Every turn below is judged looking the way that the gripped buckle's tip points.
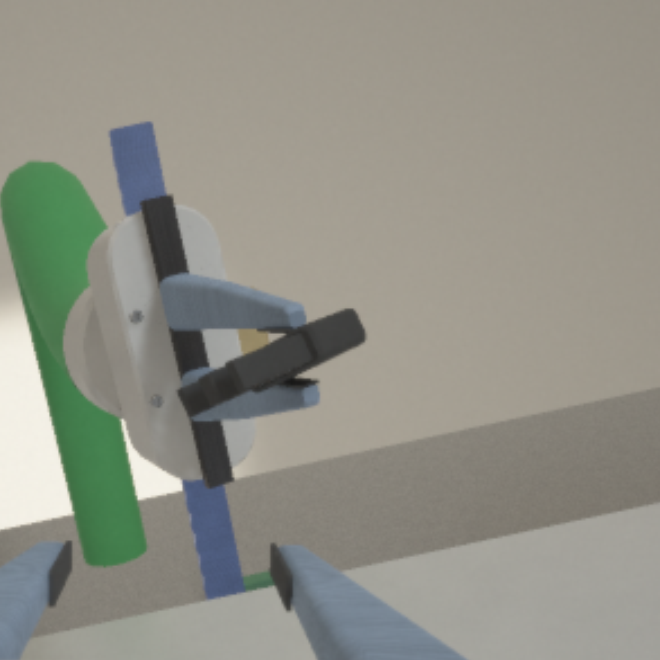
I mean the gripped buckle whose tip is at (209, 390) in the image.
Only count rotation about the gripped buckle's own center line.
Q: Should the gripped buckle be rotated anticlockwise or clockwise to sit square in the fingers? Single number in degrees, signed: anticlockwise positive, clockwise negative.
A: +17
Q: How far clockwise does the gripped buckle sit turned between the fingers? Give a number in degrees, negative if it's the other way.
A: +17
